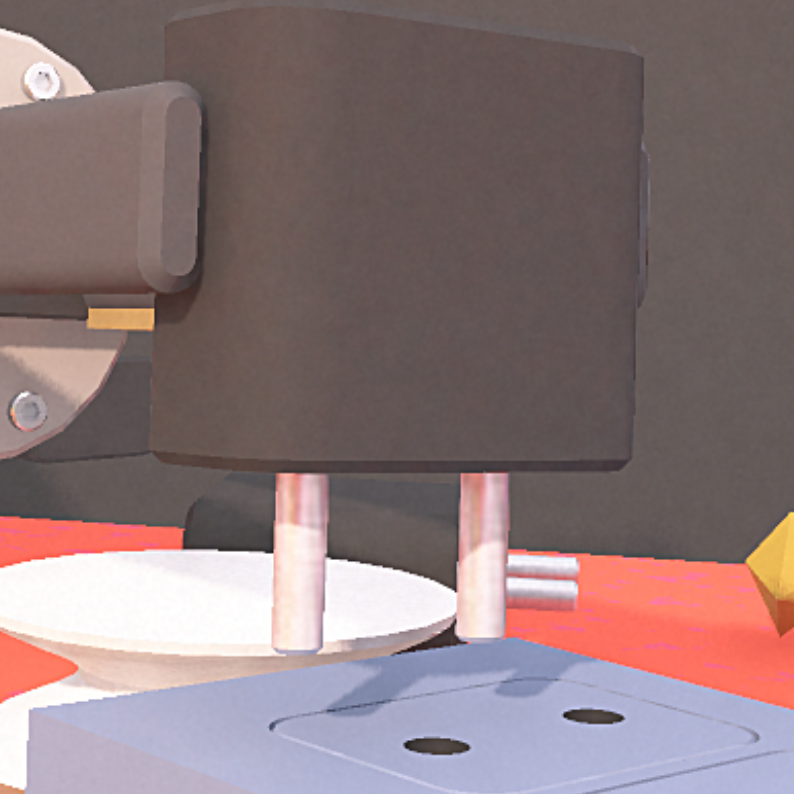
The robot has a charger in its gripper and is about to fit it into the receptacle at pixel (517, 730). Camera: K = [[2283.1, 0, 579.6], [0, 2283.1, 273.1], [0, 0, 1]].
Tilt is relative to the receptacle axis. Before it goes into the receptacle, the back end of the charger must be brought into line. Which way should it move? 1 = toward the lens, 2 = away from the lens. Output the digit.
1
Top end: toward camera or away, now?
away
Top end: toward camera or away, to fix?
toward
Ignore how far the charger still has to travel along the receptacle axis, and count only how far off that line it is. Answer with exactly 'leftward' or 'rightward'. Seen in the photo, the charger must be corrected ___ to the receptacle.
rightward
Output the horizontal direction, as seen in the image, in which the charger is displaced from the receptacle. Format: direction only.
left
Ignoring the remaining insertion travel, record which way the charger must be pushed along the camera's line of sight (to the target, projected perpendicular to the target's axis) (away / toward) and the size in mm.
Away, 3.2 mm
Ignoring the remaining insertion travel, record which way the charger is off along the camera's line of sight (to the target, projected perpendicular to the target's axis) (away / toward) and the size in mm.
Toward, 3.2 mm
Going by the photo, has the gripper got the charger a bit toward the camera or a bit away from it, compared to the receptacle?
A bit toward the camera, 3.2 mm.
